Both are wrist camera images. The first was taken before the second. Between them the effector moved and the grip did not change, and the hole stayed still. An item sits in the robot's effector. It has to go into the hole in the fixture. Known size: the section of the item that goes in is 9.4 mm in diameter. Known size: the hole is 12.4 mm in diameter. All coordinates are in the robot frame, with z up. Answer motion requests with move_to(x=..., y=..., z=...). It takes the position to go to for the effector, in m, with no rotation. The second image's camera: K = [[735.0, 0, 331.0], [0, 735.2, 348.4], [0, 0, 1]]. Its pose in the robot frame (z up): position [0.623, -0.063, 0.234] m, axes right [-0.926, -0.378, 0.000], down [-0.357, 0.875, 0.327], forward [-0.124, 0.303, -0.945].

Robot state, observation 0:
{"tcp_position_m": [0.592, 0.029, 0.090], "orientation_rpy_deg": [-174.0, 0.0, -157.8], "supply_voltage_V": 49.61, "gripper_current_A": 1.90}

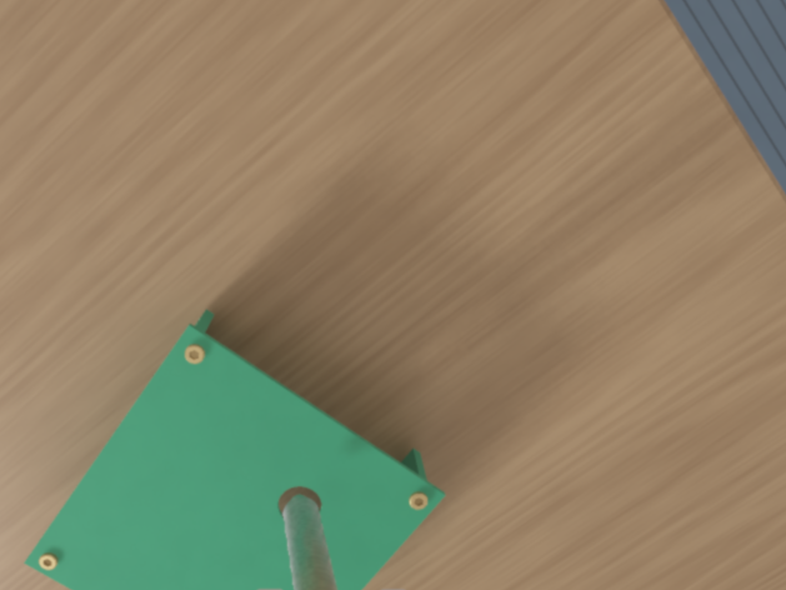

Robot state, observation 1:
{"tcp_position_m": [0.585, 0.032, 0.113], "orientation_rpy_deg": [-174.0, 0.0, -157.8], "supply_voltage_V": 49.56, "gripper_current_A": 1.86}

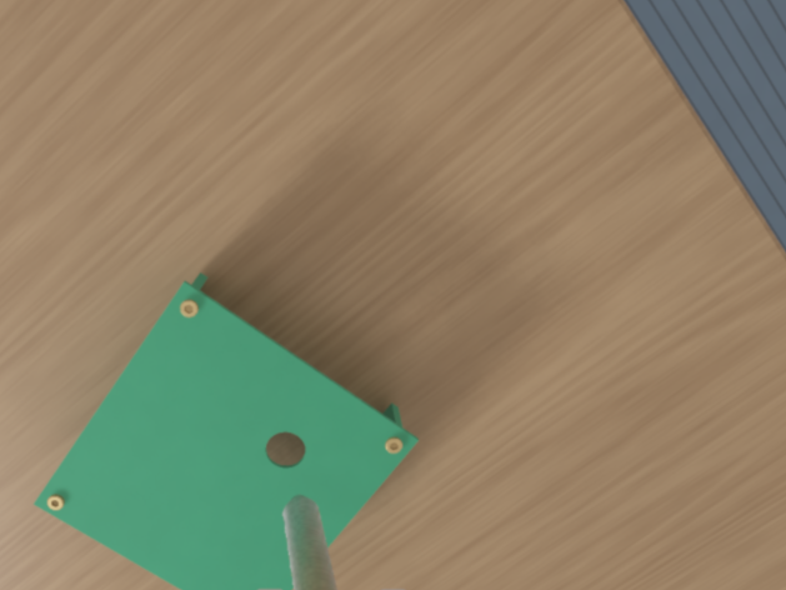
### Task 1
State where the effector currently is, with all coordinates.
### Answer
[0.585, 0.032, 0.113]
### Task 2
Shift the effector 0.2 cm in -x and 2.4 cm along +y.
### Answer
move_to(x=0.583, y=0.056, z=0.113)
